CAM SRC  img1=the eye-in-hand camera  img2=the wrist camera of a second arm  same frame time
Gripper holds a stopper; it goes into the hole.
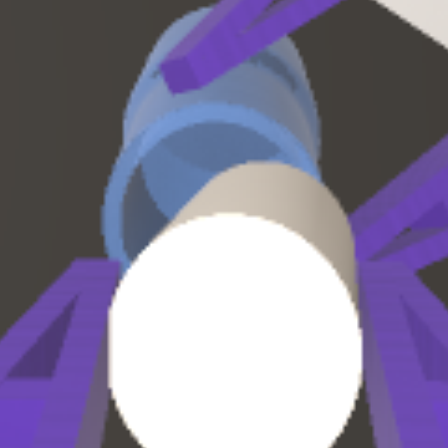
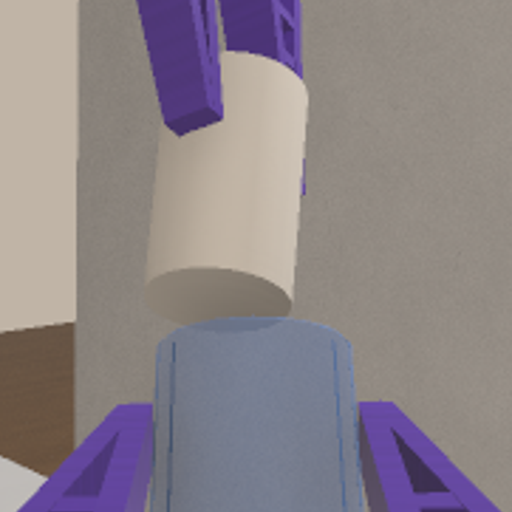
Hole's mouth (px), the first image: (215, 219)
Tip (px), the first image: (265, 254)
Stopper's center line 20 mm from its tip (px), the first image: (248, 302)
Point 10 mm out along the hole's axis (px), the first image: (213, 242)
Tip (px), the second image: (217, 301)
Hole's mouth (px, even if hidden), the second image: (253, 348)
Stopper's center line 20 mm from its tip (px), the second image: (228, 176)
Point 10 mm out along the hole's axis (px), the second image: (252, 279)
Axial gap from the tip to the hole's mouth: 5 mm
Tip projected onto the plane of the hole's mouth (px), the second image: (217, 339)
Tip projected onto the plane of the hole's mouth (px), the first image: (264, 241)
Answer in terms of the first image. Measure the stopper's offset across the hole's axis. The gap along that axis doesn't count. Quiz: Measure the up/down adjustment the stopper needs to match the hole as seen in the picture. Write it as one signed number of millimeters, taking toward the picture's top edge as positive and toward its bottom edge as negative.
+3 mm
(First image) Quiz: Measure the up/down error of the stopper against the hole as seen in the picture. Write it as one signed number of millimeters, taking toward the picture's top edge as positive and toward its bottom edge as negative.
-3 mm
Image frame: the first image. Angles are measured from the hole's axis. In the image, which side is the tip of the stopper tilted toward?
Right
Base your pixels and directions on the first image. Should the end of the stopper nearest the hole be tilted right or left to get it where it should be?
left
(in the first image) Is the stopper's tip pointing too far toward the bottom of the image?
Yes
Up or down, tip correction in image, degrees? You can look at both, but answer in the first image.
Up 2.1°
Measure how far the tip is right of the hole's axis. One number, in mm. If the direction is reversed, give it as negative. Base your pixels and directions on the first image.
+6
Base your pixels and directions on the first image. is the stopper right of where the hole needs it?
yes
